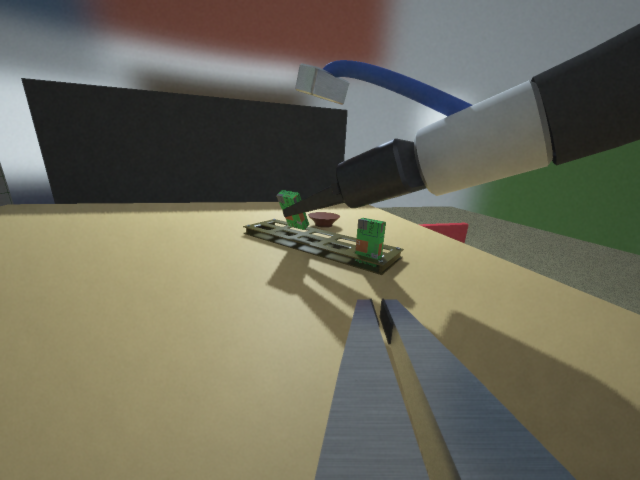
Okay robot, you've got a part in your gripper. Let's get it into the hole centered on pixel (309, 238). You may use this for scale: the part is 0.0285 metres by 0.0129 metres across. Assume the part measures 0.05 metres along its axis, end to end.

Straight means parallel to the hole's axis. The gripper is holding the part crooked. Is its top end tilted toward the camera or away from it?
toward
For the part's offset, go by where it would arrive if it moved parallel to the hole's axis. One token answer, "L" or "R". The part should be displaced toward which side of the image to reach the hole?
R
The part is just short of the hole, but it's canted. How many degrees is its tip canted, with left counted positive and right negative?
-17°
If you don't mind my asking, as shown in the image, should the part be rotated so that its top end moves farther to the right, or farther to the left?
Its top end should move 17° farther to the right.
